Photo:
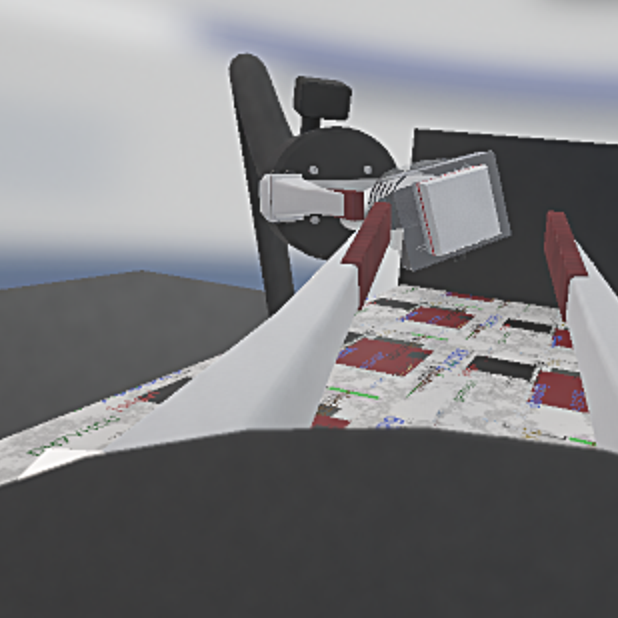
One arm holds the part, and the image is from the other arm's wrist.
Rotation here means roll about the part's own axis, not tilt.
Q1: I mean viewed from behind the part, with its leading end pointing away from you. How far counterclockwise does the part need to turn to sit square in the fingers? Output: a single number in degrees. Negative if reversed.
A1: +13
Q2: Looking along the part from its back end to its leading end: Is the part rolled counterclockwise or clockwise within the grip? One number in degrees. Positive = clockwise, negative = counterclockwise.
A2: +13
